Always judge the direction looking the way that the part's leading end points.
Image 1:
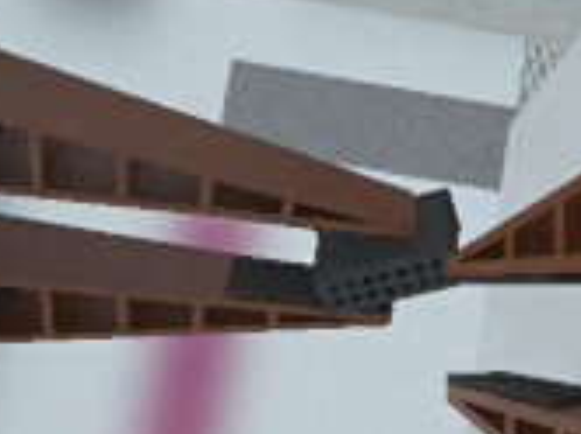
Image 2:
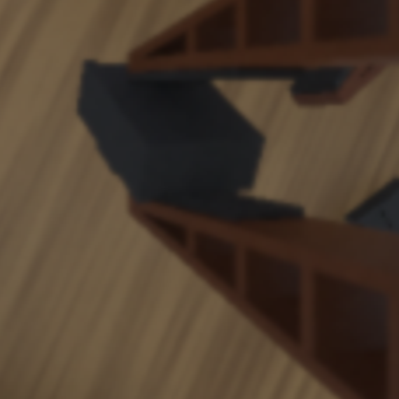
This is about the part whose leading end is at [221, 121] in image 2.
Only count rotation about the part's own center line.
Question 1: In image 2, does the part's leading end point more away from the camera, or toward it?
away
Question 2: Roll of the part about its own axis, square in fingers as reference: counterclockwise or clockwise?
clockwise
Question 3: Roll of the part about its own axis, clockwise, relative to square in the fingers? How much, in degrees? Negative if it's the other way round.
27.6
